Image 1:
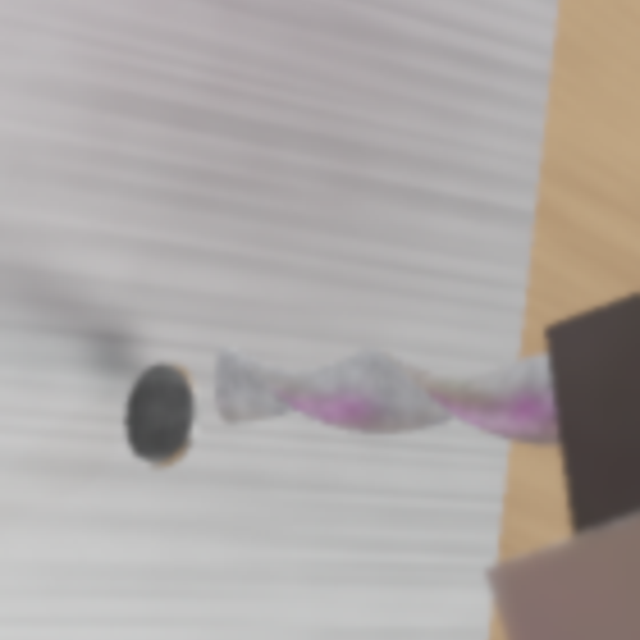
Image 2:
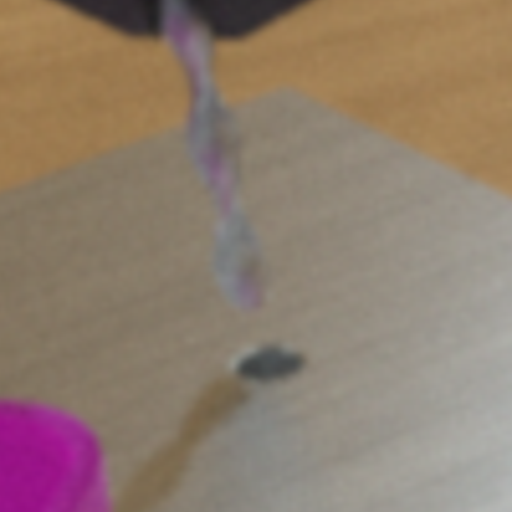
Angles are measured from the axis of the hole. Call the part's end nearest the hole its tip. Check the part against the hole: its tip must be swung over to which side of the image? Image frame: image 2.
Left

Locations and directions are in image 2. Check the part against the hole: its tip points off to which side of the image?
Right

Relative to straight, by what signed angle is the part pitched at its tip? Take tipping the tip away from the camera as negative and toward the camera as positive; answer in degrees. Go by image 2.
+5°

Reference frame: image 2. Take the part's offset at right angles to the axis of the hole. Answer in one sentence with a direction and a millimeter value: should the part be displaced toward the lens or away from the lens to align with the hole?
It should be displaced 3 mm toward the lens.

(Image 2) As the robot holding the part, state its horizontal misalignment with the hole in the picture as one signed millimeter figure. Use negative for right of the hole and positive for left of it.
+1 mm
